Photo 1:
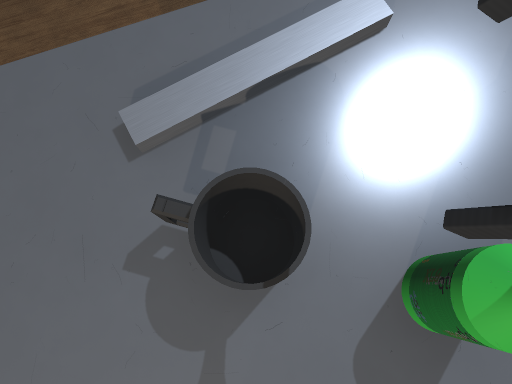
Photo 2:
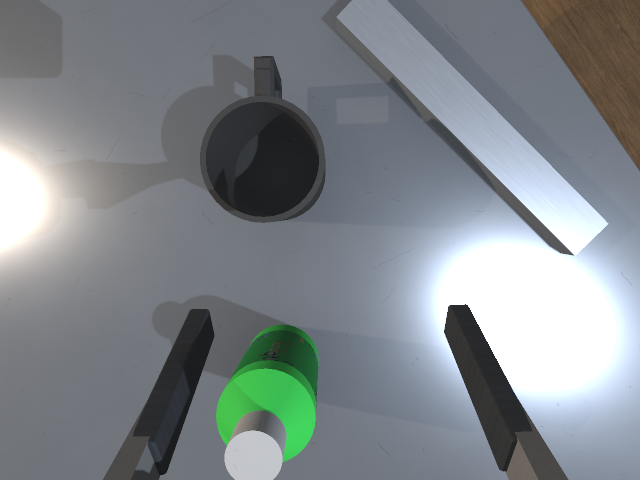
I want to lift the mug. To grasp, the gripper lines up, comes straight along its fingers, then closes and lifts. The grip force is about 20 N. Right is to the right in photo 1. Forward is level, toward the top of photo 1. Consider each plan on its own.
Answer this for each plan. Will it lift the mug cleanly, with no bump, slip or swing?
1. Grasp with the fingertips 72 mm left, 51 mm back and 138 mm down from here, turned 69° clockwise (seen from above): No
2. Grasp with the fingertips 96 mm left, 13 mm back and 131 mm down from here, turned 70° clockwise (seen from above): Yes
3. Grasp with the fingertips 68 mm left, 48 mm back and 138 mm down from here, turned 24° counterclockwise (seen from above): Yes
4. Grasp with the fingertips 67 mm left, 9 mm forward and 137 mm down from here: Yes
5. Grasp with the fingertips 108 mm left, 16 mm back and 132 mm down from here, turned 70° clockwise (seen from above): Yes
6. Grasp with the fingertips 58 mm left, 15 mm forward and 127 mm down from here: Yes
